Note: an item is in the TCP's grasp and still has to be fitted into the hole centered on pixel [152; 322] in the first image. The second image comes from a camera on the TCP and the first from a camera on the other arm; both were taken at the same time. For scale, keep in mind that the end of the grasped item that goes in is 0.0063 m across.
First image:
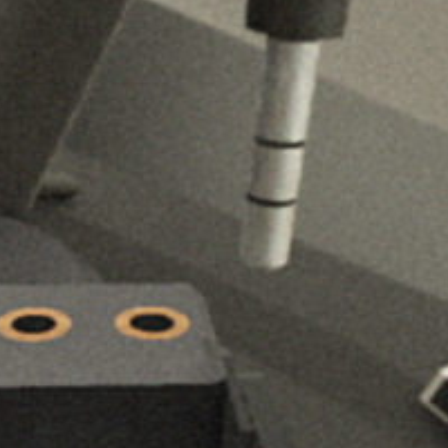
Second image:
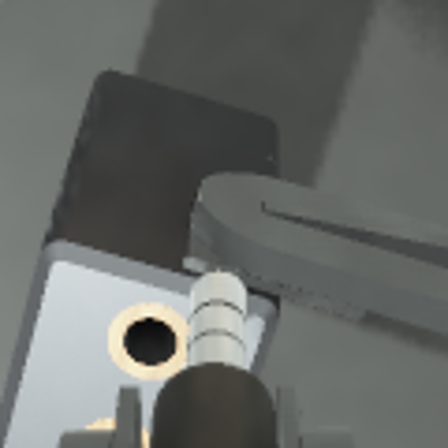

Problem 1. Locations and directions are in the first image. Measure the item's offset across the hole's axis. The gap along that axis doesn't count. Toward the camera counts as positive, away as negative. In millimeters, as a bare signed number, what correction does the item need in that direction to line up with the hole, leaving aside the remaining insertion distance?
-2.9
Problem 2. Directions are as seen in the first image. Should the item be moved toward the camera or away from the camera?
away from the camera
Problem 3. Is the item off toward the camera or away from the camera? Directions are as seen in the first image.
toward the camera
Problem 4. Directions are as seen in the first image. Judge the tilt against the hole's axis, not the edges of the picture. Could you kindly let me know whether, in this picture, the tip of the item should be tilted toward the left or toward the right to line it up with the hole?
The tip should be tilted toward the right.
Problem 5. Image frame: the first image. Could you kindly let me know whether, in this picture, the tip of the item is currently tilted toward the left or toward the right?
The tip is tilted toward the left.
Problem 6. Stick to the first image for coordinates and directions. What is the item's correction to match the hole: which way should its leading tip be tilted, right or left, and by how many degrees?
Right, 2 degrees
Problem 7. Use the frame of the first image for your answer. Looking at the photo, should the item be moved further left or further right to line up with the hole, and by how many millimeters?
Further left, 14.6 mm
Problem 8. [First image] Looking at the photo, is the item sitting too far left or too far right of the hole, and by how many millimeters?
Too far right, 14.6 mm
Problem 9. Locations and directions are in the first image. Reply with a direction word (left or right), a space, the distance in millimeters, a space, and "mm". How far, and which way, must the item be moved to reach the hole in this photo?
left 14.6 mm
